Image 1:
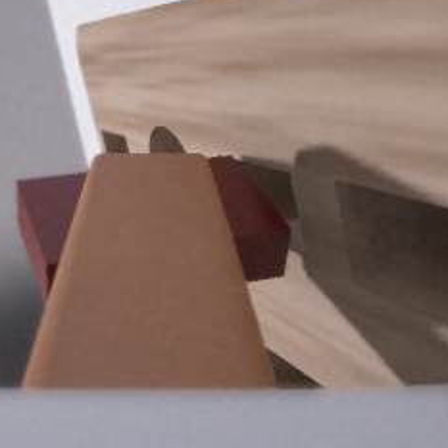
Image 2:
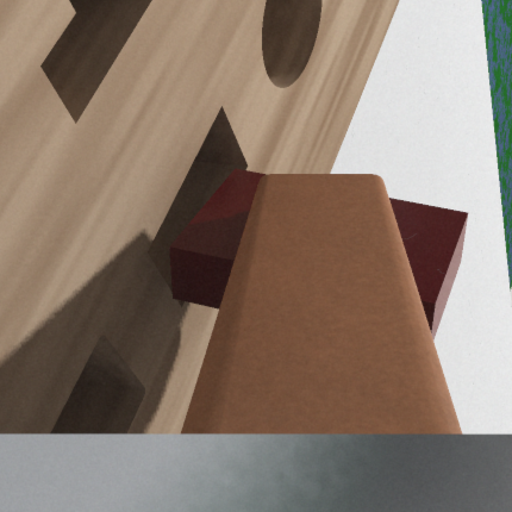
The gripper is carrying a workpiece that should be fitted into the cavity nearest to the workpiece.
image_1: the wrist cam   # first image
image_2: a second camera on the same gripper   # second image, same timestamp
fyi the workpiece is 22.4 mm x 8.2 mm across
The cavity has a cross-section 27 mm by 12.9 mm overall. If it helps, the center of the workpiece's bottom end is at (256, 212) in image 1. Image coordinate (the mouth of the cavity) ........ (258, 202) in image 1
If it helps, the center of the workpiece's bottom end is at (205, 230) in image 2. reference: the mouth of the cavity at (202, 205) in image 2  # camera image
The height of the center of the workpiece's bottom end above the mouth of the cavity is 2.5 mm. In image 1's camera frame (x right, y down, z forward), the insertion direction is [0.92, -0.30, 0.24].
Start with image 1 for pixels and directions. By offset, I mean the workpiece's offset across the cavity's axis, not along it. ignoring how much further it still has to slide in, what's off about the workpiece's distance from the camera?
it's too close

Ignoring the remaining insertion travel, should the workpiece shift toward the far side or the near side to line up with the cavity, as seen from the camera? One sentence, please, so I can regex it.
It should shift toward the far side.

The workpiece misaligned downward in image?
Yes

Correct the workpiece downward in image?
No

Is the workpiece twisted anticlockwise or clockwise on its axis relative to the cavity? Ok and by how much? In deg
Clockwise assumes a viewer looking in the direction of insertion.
22° clockwise

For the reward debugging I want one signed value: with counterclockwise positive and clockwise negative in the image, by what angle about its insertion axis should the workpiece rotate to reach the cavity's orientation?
22°

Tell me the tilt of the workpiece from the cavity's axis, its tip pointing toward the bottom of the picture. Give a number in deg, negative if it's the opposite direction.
9

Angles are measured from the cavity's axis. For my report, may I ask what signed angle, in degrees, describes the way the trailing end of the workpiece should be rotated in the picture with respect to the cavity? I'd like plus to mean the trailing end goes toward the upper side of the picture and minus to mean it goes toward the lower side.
-9°

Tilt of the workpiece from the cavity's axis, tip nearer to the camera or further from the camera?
Further

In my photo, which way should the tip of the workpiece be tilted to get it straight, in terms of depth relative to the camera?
Toward the camera

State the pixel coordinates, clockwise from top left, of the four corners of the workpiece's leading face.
(231, 155), (291, 228), (284, 276), (227, 199)

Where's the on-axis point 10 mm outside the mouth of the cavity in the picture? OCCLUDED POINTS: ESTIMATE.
(200, 220)

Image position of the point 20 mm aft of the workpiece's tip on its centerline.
(129, 230)

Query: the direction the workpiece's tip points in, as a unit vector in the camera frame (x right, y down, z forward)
[0.95, -0.14, 0.27]

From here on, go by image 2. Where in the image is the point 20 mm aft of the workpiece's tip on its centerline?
(343, 258)

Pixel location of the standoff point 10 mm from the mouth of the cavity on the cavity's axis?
(265, 211)

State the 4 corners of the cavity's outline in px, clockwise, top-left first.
(222, 105), (248, 165), (181, 307), (147, 252)

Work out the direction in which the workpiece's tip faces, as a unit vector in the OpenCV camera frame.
[-0.95, -0.20, 0.23]

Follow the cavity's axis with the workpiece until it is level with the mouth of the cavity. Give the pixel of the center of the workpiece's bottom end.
(189, 228)

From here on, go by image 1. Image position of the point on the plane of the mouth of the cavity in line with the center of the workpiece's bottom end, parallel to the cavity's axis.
(271, 208)
